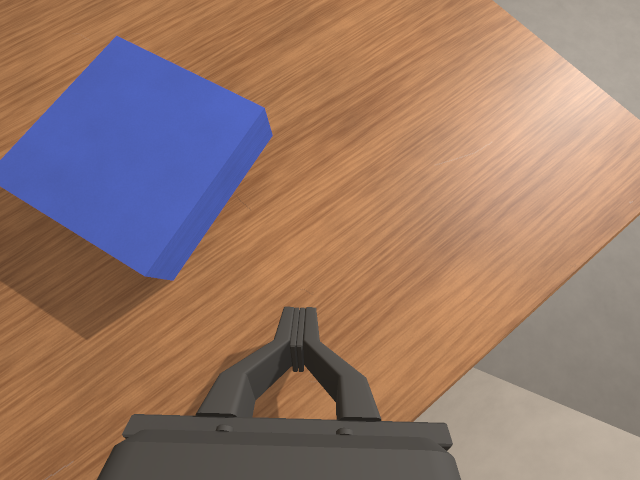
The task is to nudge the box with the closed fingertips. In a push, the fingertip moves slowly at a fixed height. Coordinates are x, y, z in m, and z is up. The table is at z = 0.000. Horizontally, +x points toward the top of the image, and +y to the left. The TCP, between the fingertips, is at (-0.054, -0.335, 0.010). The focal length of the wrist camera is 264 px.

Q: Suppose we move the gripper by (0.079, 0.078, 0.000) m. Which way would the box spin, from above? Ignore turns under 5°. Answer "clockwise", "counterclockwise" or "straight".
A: straight

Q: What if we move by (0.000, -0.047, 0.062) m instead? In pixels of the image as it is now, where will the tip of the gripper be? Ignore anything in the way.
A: (477, 337)

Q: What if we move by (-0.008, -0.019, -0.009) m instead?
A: (339, 337)

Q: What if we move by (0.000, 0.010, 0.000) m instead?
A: (280, 321)

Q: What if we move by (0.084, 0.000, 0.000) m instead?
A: (303, 160)

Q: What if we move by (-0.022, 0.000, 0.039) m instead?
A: (289, 404)
